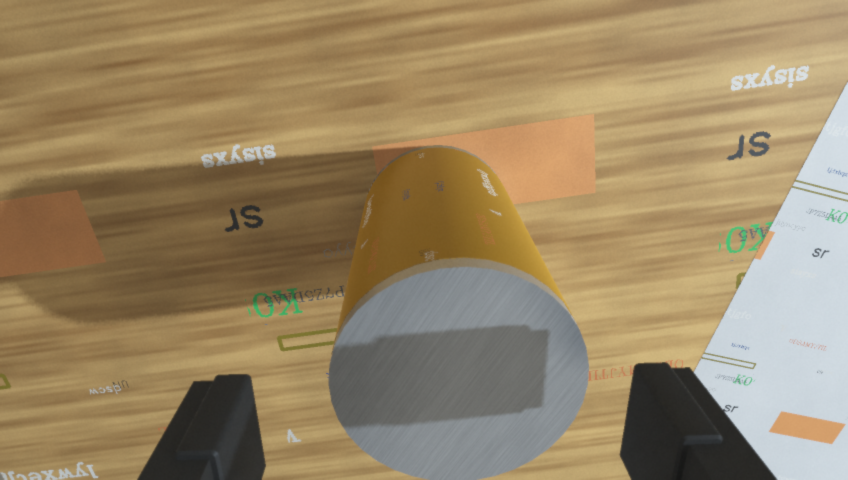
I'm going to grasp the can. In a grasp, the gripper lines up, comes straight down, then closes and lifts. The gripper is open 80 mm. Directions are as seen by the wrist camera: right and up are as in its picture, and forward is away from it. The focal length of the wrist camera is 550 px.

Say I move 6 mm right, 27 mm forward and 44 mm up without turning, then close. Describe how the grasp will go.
It slips out as the fingers close.
